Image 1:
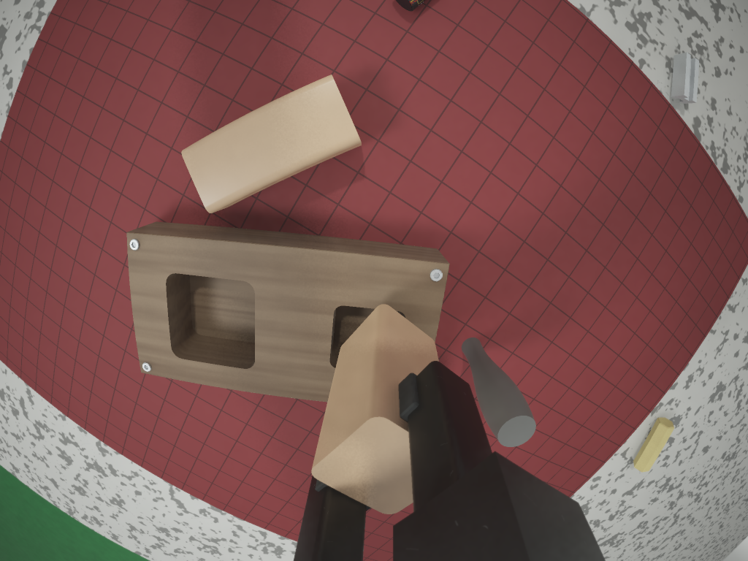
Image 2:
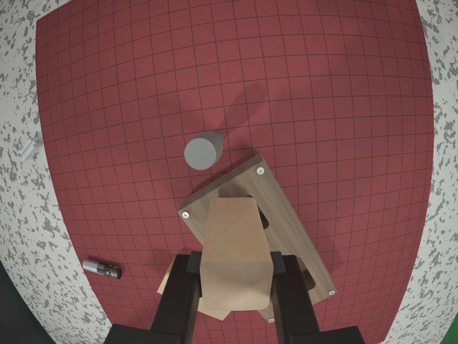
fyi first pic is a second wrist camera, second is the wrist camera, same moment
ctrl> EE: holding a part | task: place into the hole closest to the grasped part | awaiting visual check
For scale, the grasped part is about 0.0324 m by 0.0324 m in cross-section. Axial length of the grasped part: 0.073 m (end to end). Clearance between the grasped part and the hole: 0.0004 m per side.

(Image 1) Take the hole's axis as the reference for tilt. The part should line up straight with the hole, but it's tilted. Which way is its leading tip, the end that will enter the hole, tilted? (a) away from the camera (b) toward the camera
b
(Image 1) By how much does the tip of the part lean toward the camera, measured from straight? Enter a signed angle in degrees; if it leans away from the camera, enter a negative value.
2°
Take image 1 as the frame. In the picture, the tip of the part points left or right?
right
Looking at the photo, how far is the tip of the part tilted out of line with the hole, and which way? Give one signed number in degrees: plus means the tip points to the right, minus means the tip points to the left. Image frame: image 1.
4°
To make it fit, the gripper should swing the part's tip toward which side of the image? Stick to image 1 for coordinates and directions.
Left
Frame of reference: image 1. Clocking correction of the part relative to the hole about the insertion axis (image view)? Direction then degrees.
CCW 32 deg
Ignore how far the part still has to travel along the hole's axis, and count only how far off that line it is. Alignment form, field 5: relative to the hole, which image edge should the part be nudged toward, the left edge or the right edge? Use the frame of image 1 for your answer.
Left edge
